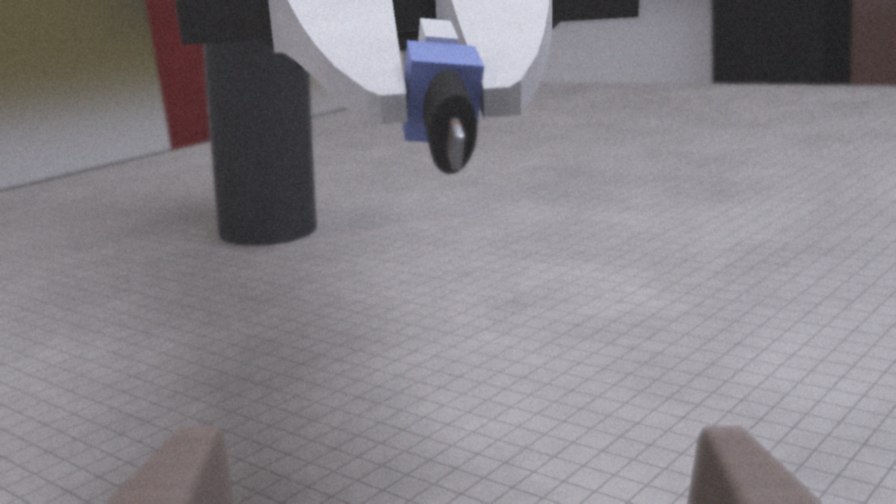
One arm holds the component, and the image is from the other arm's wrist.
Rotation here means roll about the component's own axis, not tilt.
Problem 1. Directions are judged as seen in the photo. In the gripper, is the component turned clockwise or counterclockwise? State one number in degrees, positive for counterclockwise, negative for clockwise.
-8
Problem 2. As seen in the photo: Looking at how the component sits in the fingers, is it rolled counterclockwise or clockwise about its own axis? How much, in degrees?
Clockwise, 8°
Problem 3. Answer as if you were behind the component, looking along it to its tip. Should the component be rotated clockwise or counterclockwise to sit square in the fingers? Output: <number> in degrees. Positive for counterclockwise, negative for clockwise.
-8
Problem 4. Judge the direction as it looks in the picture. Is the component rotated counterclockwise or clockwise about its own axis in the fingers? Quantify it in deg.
Clockwise, 8°
